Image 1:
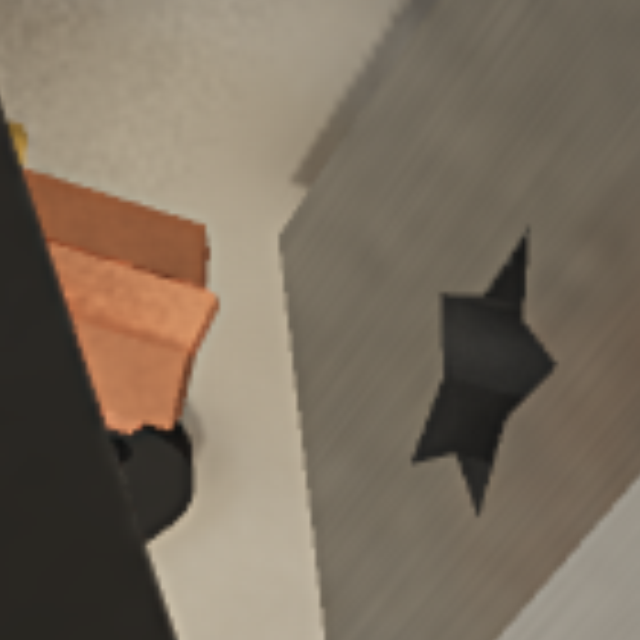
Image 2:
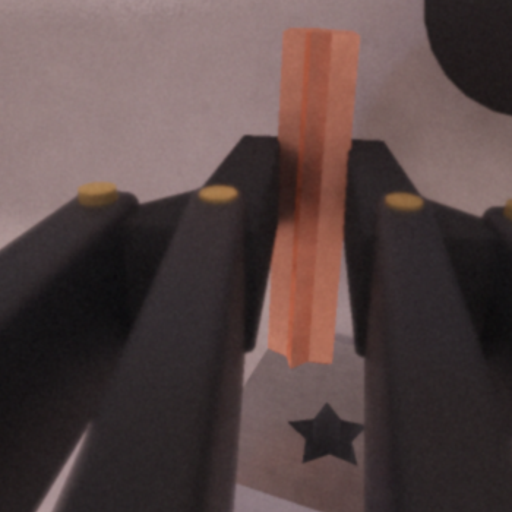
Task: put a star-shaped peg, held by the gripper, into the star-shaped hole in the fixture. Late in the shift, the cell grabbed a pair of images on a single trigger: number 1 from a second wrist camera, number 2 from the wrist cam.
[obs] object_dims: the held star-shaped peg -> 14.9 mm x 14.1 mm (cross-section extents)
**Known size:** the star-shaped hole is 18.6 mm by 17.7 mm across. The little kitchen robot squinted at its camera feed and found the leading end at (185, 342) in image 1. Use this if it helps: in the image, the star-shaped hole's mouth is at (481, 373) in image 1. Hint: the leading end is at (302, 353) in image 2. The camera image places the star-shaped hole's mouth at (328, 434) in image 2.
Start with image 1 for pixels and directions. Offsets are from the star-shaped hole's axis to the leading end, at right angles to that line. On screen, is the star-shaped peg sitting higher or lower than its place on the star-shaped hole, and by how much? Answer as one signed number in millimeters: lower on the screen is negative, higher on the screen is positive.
-2.9 mm

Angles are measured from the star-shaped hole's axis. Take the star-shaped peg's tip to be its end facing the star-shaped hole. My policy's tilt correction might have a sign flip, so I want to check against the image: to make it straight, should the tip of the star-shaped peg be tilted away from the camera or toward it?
The tip should be tilted away from the camera.

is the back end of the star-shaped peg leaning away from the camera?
yes

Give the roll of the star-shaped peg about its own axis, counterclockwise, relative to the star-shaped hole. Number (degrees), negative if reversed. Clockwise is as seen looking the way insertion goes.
16.7

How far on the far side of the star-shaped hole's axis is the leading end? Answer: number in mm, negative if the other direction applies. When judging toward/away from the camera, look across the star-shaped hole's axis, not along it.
9.1

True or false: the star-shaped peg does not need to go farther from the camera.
True

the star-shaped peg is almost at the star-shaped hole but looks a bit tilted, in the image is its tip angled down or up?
its tip is angled down.
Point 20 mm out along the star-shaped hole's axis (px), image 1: (186, 295)
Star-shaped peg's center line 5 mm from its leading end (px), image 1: (113, 319)
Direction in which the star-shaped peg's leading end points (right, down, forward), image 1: [0.95, 0.30, 0.05]
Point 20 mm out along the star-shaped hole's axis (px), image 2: (335, 360)
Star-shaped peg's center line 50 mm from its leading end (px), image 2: (318, 127)
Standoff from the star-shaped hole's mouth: 16.0 mm
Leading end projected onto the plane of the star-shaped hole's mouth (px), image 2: (298, 409)
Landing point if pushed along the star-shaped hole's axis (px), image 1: (411, 401)

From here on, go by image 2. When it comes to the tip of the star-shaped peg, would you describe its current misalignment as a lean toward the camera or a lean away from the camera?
Toward

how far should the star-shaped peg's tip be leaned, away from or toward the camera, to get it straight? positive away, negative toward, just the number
+5.9°
